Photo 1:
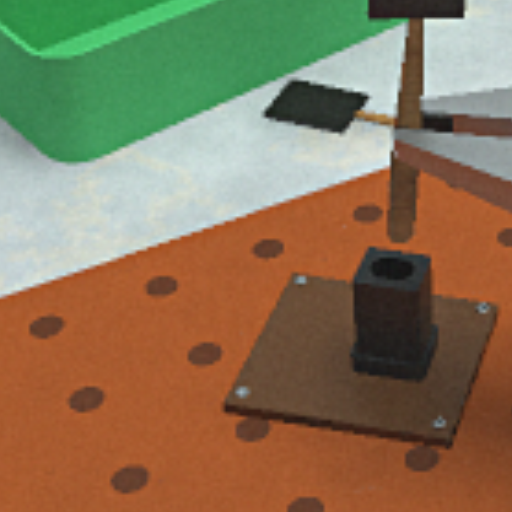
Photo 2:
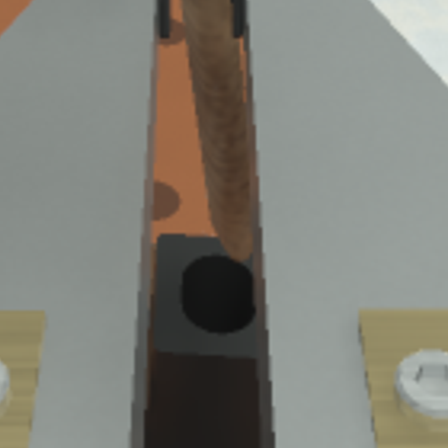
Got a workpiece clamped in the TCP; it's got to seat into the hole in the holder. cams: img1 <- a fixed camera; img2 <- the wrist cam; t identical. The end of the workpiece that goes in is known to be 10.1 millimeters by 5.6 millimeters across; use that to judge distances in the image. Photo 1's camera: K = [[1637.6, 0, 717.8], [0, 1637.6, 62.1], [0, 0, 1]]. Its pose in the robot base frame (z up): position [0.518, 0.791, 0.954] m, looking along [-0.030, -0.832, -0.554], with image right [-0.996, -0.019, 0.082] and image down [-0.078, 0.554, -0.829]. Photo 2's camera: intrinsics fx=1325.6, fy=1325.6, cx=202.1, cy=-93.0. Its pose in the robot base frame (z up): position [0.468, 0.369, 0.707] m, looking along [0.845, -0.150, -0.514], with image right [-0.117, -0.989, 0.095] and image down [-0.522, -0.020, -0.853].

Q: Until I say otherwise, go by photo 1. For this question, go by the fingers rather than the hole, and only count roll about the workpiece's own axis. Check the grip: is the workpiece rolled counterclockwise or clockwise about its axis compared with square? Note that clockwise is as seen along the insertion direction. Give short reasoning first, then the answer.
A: Across its leading end, its midline runs from (391, 239) to (408, 238)
Square in the fingers, that would run from (391, 237) to (407, 241)
So it's rolled about 22° counterclockwise
Answer: Counterclockwise
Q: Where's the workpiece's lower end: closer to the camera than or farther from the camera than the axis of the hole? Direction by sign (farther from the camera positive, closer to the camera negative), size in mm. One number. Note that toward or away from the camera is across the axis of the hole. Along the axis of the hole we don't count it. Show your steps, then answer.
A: Photo 1: leading end at (399, 239), hole at (392, 268)
Photo 2: leading end at (236, 245), hole at (218, 293)
Let g be the gap along the axis, d the offset away from photo 1's camera, and s the offset to the right in photo 1
s ≈ 3.1 mm
In photo 1 it looks 10.4 mm out along the axis: 0.75 g + 0.66 d = 10.4
In photo 2 it looks 1.6 mm across the axis (right is positive): 0.9 d + 0.43 s = 1.6
Solving: g = 13.6 mm, d = 0.3 mm
Answer: 0.3
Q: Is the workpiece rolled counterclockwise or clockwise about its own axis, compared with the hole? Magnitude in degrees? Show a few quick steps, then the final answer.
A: Across its leading end, its midline runs from (391, 239) to (408, 238)
Matched to the hole, that would run from (391, 237) to (407, 241)
So it's rolled about 22° counterclockwise
Answer: Counterclockwise, 22°
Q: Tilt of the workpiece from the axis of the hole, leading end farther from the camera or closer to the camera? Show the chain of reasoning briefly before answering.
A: Leading end at (399, 239)
50 mm back along its center line: (406, 149)
If it were straight, that would be at (396, 128)
The difference has a component of 18.6 px closer to the camera
At about 1.73 px/mm, that's 18.6 / 1.73 = 10.8 mm
Its top leans asin(10.8 / 50) = 12° that way, so its leading end points farther from the camera
Answer: Farther
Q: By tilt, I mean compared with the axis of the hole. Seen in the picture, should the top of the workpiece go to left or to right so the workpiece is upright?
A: left
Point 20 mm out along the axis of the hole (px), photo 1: (390, 226)
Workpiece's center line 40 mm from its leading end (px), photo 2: (214, 58)
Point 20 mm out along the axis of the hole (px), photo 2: (232, 200)
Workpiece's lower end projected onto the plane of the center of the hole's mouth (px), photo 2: (227, 307)
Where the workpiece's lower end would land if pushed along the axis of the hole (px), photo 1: (400, 267)
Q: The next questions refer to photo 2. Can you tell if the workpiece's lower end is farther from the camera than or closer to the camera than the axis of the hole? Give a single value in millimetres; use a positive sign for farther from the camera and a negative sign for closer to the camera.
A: -2.6
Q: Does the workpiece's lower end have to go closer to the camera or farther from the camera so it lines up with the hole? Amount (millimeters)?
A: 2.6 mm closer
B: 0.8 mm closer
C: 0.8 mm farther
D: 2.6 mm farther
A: D
